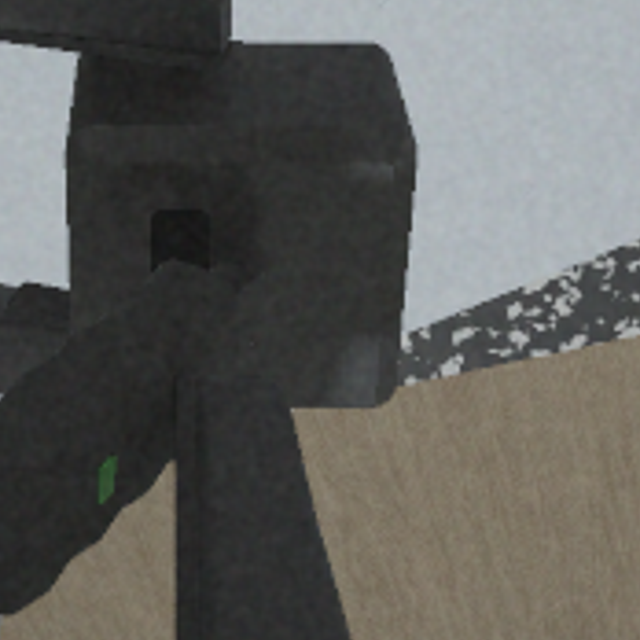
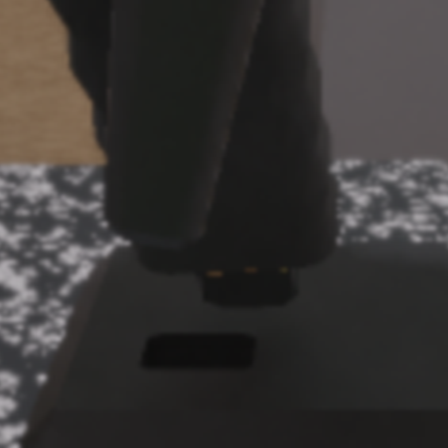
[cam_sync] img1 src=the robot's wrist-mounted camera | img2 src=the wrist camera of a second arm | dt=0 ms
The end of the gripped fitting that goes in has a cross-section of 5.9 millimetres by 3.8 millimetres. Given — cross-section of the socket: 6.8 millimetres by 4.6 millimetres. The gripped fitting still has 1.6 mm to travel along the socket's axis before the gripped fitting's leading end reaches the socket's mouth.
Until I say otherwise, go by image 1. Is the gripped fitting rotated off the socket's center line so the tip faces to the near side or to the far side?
far side

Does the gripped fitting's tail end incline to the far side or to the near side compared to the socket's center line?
near side

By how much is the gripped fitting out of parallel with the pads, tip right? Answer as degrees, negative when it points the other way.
32

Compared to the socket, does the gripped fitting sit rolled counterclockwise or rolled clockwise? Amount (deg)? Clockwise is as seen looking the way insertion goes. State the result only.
0 deg

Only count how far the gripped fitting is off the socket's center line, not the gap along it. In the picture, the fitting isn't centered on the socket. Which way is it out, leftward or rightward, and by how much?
Rightward, 5.0 mm

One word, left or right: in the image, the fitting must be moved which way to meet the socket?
left

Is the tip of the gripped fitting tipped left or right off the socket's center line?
right

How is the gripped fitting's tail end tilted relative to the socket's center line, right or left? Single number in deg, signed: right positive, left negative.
-32

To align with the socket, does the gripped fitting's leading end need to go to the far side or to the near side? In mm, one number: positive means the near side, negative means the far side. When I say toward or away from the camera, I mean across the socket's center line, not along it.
3.3

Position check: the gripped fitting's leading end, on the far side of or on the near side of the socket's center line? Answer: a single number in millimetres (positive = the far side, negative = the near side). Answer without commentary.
3.3
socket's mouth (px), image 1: x=180, y=246
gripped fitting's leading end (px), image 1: x=247, y=291
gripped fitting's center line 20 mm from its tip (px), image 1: x=100, y=421
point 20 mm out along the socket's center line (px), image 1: x=181, y=416
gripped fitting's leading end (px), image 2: x=255, y=289
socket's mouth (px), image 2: x=198, y=351
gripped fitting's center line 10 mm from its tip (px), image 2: x=232, y=198
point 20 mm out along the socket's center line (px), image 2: x=182, y=32
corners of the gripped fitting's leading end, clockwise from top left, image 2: x=223, y=273, x=288, y=270, x=287, y=305, x=221, y=309
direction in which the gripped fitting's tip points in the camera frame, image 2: [0.07, 0.58, 0.81]
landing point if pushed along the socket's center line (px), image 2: x=255, y=312
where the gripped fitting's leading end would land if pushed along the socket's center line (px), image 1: x=246, y=279

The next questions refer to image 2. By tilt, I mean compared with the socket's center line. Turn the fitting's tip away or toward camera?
toward

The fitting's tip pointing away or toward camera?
away
